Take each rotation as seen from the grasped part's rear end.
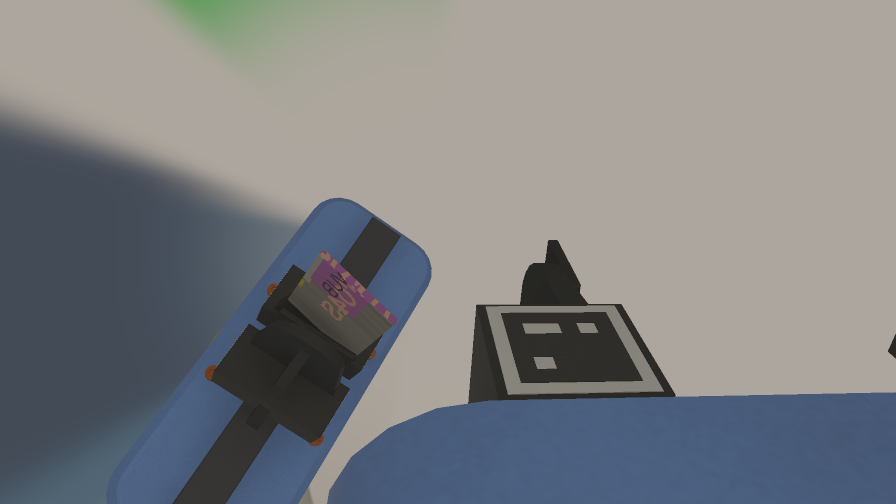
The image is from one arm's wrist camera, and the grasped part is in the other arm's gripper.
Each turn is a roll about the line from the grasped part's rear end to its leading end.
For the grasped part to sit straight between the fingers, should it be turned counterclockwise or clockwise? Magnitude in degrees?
Clockwise, 10 deg
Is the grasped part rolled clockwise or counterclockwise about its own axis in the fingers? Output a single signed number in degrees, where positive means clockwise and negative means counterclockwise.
-10
